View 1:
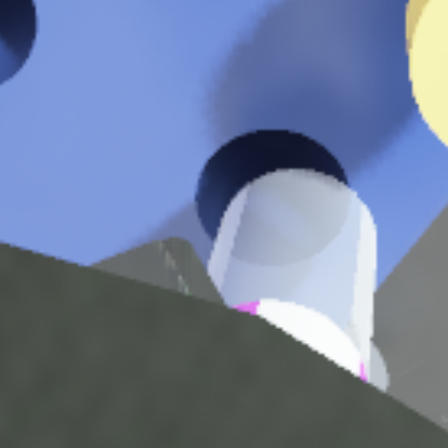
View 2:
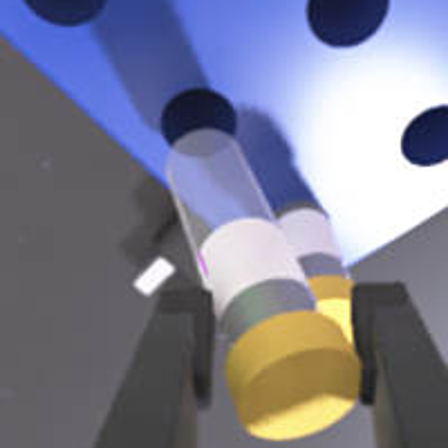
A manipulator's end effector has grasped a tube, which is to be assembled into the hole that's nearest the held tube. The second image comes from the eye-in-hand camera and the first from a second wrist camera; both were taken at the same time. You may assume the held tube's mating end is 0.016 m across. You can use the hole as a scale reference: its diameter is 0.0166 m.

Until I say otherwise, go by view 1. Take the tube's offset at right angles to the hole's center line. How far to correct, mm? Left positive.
2.8 mm
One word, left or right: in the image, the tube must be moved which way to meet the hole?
left
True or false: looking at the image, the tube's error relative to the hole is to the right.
True
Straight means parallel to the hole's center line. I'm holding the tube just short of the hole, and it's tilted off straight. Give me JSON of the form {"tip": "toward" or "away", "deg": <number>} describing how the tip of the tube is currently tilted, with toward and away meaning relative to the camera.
{"tip": "away", "deg": 8}
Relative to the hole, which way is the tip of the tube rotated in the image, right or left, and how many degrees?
Right, 4 degrees
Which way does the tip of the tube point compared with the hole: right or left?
Right
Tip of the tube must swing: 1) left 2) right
1
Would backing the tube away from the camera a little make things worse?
No
